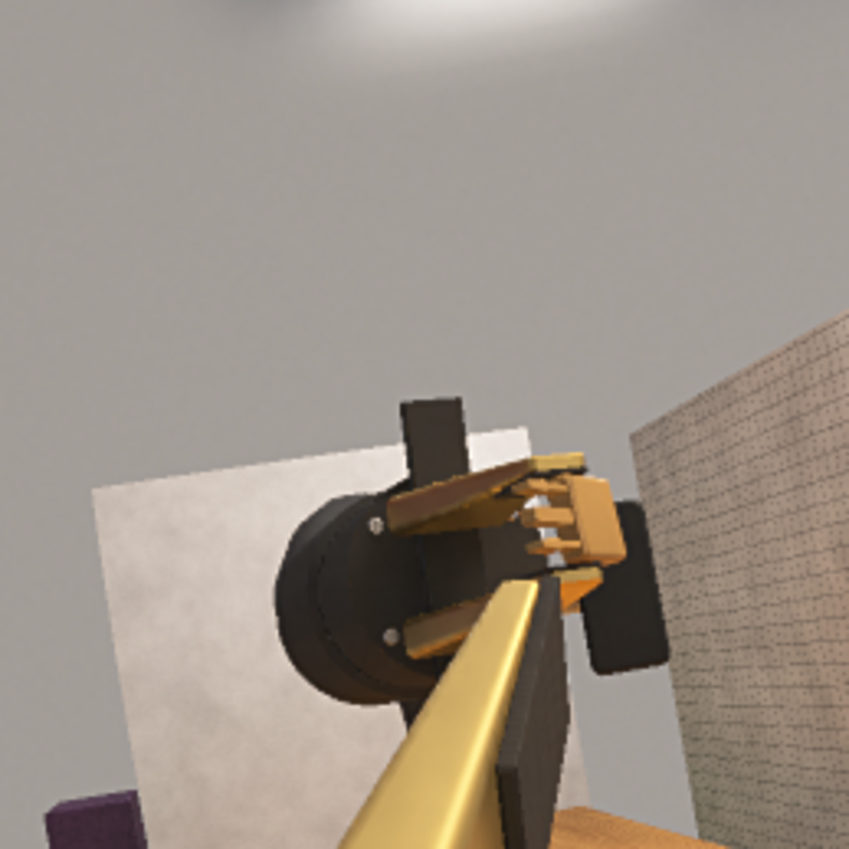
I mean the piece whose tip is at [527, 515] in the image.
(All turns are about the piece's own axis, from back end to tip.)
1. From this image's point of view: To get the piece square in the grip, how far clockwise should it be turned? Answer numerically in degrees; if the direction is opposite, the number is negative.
6
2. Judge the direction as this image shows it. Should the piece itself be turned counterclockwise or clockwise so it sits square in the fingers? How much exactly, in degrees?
clockwise, 6°
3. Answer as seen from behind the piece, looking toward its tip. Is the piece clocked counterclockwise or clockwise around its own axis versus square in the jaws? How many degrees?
clockwise, 6°
